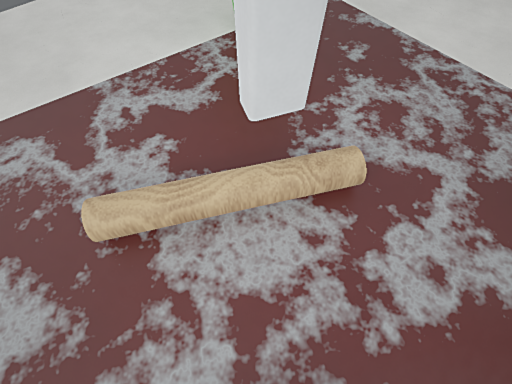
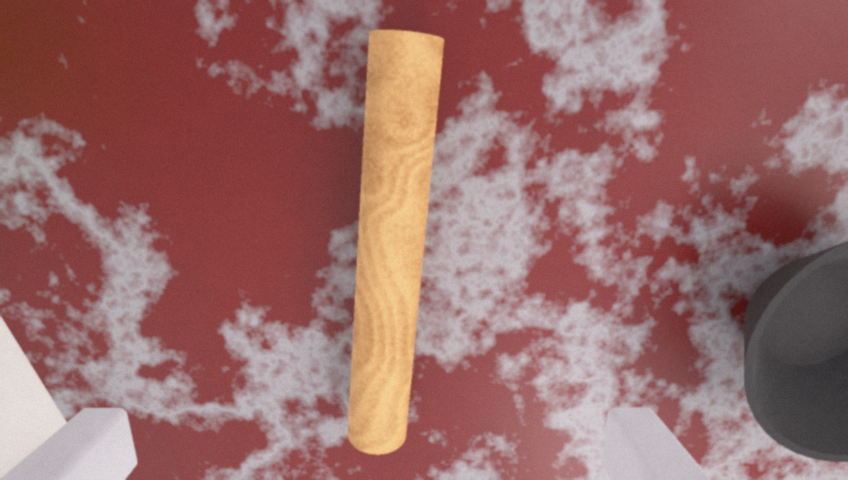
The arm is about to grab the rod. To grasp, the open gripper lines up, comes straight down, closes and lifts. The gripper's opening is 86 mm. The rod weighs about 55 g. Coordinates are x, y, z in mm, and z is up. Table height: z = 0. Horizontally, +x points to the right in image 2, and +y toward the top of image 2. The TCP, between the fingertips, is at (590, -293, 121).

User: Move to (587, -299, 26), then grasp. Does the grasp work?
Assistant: No

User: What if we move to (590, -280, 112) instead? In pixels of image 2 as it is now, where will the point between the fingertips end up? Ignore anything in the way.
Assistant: (371, 349)

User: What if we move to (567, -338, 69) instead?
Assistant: (320, 443)
